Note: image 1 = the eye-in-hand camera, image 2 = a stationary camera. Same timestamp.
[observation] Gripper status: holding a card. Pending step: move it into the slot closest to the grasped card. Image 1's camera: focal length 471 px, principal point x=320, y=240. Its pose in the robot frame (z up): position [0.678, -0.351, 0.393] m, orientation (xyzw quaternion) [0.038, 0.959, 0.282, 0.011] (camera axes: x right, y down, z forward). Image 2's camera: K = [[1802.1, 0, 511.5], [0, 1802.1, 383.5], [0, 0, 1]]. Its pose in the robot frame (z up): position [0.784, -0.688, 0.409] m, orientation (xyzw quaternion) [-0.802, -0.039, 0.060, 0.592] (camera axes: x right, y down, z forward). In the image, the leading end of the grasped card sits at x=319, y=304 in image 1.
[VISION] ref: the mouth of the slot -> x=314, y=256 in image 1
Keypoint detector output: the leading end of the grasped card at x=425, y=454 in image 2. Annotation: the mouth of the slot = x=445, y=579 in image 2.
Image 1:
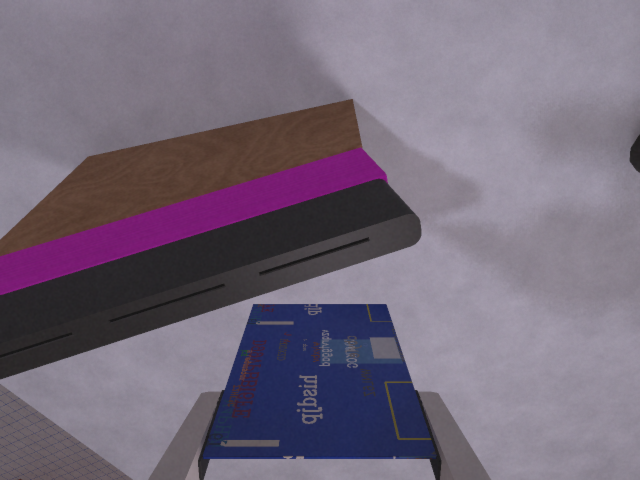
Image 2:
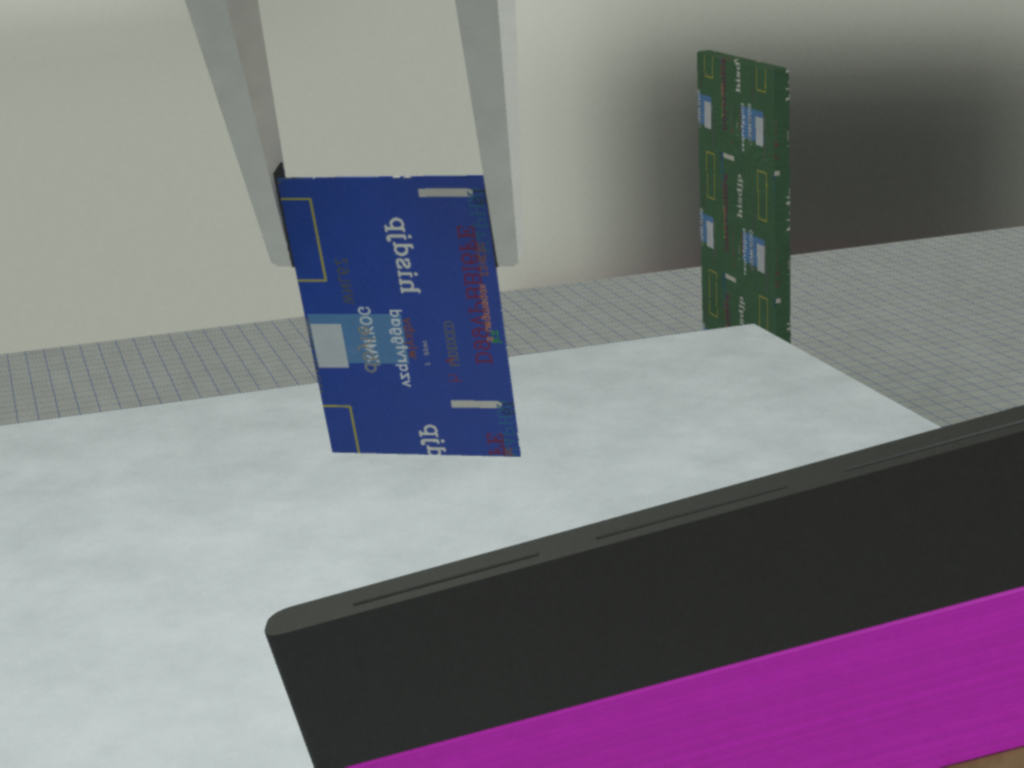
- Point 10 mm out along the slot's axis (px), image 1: x=319, y=267
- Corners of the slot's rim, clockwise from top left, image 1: x=261, y=272, x=366, y=238, x=366, y=241, x=262, y=274
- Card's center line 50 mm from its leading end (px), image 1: x=319, y=372
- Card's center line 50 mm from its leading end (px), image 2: x=399, y=299
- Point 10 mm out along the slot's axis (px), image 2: x=435, y=548
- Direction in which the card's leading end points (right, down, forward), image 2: [0.11, 0.83, 0.54]
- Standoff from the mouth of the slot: 38 mm
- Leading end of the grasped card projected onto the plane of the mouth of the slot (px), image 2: x=465, y=577
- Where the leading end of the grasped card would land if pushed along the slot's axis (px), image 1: x=301, y=256
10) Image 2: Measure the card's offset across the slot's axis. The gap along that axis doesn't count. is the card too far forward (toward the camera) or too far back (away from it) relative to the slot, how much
too far forward, 3 mm
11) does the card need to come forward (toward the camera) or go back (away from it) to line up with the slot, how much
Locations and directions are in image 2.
back, 3 mm
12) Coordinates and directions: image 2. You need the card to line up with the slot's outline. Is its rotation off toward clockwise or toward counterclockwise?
It's off toward clockwise.
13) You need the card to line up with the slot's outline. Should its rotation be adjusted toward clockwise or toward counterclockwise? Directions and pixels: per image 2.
It should be adjusted toward counterclockwise.
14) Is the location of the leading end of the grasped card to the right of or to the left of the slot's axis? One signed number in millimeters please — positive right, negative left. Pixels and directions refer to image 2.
6
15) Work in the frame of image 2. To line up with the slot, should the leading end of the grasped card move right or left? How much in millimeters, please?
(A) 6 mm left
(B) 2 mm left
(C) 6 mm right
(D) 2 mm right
A
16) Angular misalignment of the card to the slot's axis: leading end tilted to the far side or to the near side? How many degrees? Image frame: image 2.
Far side, 18 deg
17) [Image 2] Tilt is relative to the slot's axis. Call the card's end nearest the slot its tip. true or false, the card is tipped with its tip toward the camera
false
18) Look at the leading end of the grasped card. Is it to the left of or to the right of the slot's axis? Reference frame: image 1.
Left
